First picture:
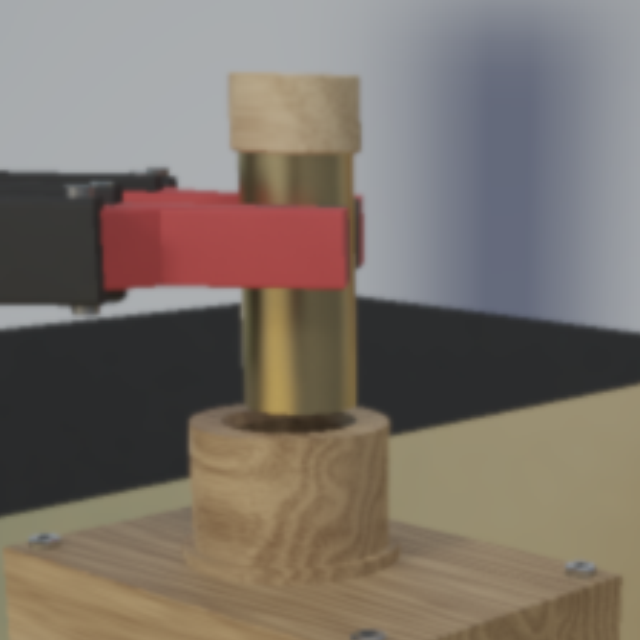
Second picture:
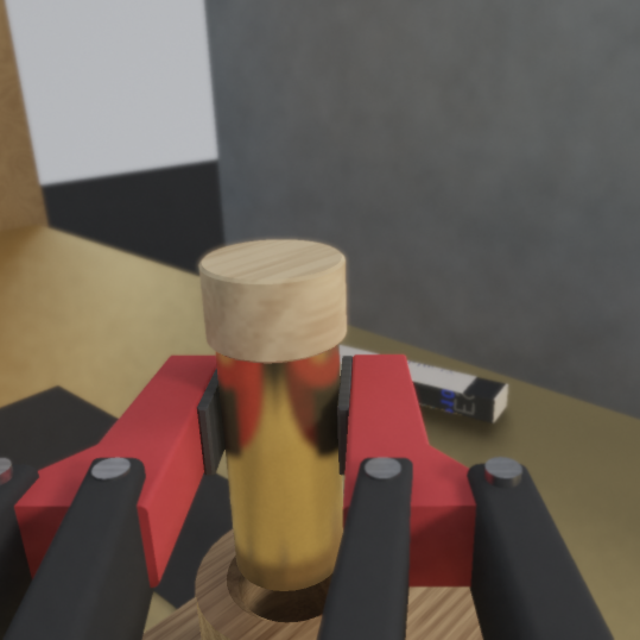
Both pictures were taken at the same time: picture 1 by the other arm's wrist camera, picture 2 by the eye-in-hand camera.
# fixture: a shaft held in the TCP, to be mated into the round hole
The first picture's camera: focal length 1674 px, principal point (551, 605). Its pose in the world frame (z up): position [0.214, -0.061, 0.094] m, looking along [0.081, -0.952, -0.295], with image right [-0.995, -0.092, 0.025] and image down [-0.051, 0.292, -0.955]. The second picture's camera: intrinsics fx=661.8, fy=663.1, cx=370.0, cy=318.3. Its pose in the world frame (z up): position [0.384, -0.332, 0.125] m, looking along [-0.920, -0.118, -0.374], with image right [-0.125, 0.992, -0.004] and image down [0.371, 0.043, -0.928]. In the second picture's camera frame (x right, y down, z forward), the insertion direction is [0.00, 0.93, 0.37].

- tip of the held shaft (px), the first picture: (300, 404)
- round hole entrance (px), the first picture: (289, 420)
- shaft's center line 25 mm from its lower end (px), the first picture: (298, 265)
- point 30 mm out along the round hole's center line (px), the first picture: (286, 253)
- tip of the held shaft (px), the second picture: (290, 550)
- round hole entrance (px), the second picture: (293, 570)
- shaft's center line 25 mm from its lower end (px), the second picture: (283, 436)
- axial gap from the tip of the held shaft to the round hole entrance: 3 mm
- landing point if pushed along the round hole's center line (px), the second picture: (291, 562)
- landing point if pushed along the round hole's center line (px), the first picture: (301, 419)
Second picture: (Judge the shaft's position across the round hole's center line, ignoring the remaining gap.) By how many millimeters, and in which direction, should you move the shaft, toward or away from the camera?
2 mm toward the camera
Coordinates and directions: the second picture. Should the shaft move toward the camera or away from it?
toward
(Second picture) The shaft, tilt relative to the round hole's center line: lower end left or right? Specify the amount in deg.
0 degrees
